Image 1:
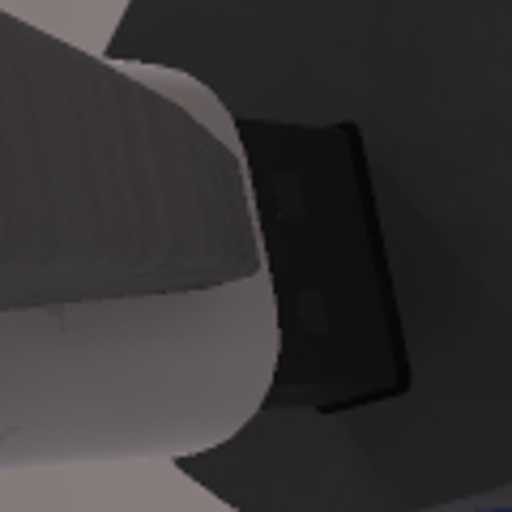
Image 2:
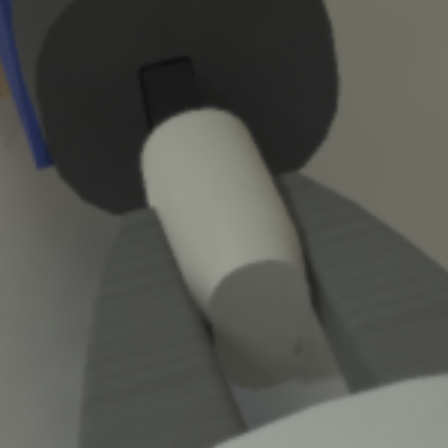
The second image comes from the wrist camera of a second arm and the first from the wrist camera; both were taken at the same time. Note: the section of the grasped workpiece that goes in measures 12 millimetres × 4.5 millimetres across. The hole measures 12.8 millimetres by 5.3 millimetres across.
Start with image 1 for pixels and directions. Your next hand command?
It's lined up and straight, so slide it straight in.
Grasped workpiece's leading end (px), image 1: (333, 267)
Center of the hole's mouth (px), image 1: (336, 268)
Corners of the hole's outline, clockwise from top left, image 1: (259, 147), (357, 117), (415, 391), (315, 418)
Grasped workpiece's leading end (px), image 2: (173, 116)
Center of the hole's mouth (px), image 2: (173, 115)
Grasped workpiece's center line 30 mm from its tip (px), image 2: (246, 287)
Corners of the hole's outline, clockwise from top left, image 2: (136, 66), (190, 54), (209, 163), (157, 176)
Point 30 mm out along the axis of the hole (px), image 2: (247, 286)
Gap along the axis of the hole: 0.2 mm
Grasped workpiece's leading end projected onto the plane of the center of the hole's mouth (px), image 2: (172, 115)
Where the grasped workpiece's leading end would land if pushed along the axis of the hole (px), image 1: (335, 267)
